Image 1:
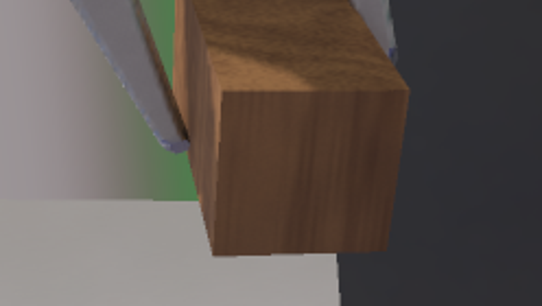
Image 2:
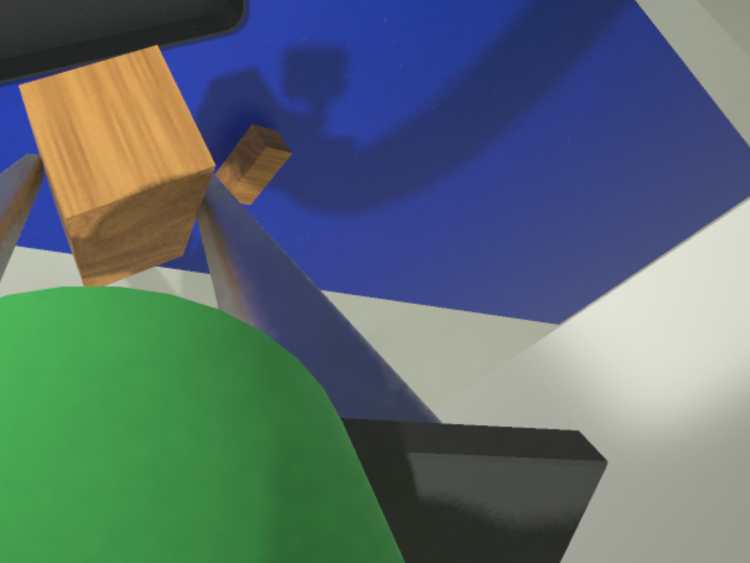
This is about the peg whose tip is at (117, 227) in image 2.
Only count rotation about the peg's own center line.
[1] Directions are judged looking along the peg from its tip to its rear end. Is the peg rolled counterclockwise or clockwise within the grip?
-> Clockwise
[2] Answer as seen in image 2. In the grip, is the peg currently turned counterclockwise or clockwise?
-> Counterclockwise
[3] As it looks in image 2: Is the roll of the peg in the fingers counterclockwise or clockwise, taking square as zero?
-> Counterclockwise
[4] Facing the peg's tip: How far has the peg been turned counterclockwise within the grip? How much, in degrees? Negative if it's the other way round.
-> -25
